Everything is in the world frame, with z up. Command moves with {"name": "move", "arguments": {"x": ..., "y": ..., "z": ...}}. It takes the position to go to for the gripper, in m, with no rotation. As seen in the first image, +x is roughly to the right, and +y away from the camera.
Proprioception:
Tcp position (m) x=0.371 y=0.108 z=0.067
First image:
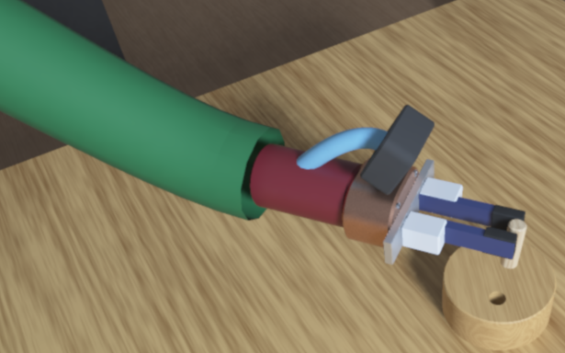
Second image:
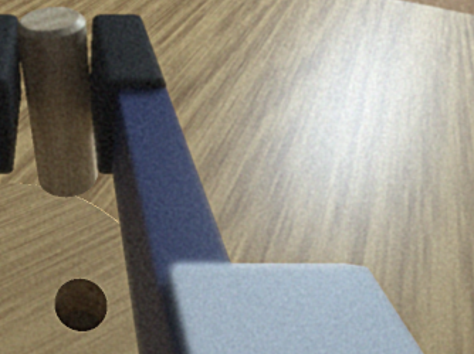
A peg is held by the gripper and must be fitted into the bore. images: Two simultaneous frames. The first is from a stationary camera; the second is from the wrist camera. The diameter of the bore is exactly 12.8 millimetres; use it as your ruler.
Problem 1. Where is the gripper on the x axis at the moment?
0.371
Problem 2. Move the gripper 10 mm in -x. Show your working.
Now at x=0.371 y=0.108 z=0.067
Move by x=-0.010 y=0.000 z=0.000
x: 0.371 - 0.010 = 0.361
y: 0.108 + 0.000 = 0.108
z: 0.067 + 0.000 = 0.067
So: {"name": "move", "arguments": {"x": 0.361, "y": 0.108, "z": 0.067}}
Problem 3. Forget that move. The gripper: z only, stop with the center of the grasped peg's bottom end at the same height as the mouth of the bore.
{"name": "move", "arguments": {"x": 0.371, "y": 0.108, "z": 0.030}}
